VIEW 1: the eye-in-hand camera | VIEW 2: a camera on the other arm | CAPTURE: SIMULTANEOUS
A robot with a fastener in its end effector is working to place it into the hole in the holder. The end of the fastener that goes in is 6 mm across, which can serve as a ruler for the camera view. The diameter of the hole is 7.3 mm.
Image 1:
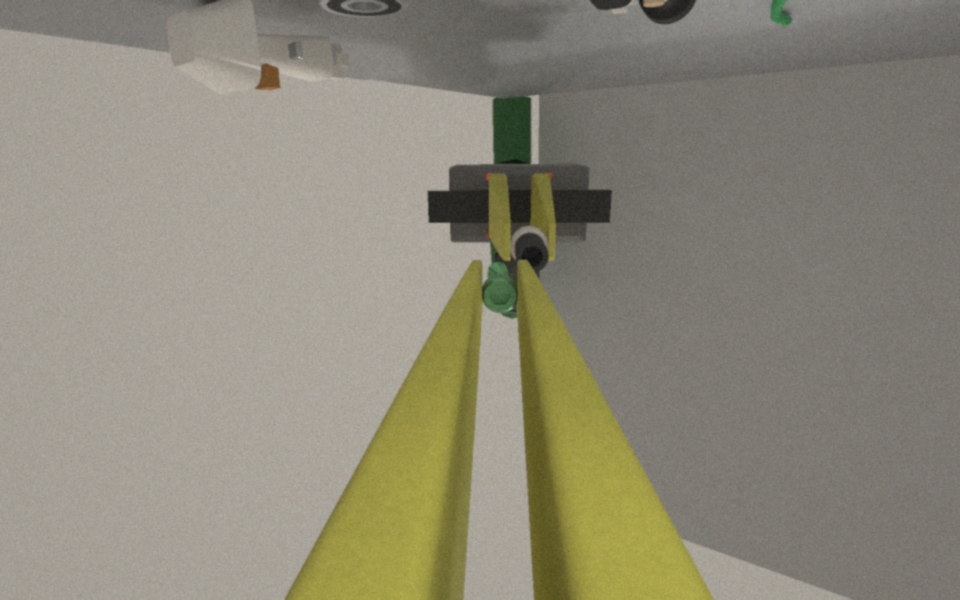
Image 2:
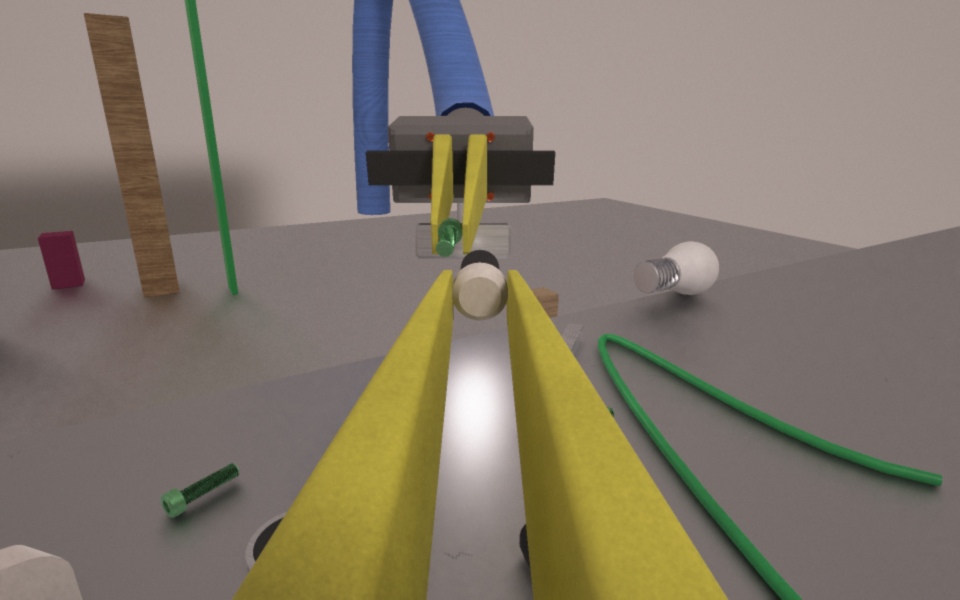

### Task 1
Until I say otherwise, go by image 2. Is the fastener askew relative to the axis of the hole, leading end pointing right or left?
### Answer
Left
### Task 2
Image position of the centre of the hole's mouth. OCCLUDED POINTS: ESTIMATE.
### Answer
x=480, y=268
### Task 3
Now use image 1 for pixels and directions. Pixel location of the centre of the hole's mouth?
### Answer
x=532, y=256
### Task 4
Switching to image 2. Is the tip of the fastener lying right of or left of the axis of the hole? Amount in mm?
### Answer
Left, 11.7 mm
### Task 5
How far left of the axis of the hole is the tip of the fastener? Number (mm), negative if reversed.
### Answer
11.7
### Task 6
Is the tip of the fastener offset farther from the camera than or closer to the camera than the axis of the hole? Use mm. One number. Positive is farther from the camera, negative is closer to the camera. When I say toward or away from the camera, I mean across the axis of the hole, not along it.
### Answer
1.6
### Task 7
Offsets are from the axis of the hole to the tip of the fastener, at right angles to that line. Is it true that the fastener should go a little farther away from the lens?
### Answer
No
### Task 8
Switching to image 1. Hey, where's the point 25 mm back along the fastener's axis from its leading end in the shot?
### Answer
x=499, y=294
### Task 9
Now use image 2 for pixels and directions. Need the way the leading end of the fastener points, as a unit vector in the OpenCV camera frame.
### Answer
[-0.03, 0.37, -0.93]
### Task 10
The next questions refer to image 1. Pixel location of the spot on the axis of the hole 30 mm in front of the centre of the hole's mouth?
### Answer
x=538, y=278
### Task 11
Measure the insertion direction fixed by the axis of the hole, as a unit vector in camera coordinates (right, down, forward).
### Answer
[0.04, -0.29, 0.96]
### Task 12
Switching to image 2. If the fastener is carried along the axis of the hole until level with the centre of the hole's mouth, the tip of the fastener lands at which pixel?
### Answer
x=439, y=268
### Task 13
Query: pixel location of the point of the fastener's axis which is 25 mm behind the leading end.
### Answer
x=450, y=230
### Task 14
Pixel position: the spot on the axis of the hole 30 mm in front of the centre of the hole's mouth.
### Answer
x=480, y=242
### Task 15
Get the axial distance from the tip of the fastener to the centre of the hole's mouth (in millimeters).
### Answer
21.8 mm
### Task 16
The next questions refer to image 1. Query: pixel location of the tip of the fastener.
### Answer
x=497, y=271
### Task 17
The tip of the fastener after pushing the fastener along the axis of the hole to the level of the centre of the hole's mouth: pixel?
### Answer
x=497, y=256
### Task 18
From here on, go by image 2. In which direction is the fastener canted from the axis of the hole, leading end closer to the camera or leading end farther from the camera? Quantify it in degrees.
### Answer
Farther, 1 degree
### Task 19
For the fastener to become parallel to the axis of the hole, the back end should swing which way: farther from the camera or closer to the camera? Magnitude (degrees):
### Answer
Farther, 1 degree
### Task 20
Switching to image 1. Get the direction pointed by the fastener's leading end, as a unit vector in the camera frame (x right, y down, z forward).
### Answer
[0.00, -0.30, 0.95]
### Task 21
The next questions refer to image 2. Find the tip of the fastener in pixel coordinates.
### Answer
x=444, y=249
